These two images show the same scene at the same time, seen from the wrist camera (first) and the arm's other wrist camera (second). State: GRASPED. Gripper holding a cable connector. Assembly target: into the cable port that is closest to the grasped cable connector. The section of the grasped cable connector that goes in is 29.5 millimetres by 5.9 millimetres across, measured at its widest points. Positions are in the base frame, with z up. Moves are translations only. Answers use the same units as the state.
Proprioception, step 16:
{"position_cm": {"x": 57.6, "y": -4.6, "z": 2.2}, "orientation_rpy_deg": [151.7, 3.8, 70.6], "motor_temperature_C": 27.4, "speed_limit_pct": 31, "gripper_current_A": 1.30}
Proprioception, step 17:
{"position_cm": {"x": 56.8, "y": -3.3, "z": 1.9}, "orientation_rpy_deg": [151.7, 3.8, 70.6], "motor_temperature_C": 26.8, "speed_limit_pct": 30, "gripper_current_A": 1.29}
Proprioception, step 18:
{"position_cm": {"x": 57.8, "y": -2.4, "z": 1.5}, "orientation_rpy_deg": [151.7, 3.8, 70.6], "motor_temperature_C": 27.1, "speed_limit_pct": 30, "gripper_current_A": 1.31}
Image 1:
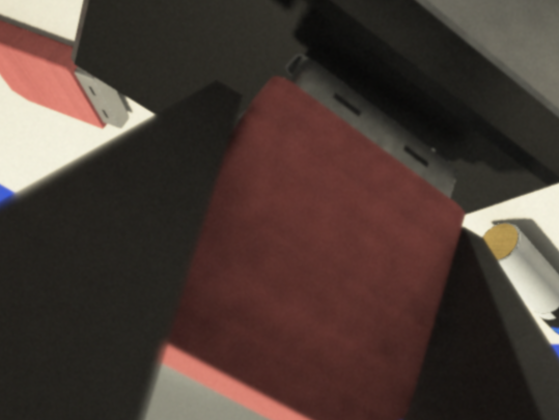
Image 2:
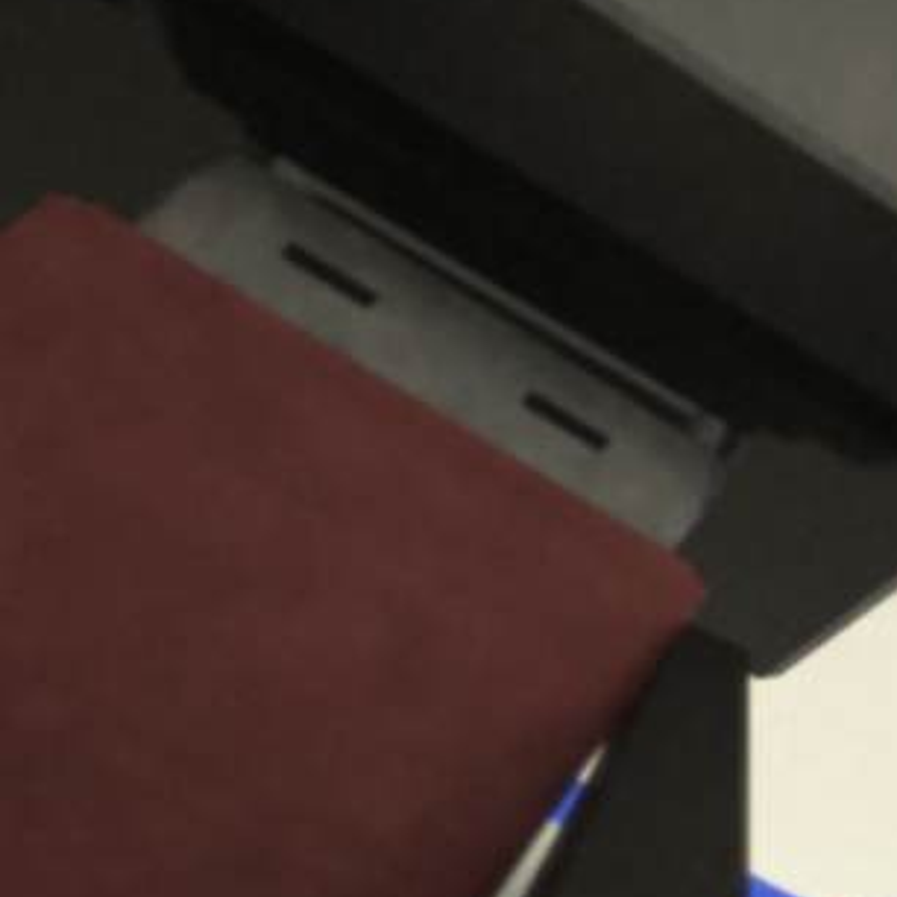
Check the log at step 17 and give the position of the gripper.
{"x": 56.8, "y": -3.3, "z": 1.9}
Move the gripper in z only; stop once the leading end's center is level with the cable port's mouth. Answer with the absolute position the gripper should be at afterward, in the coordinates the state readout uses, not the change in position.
{"x": 57.8, "y": -2.4, "z": 1.2}
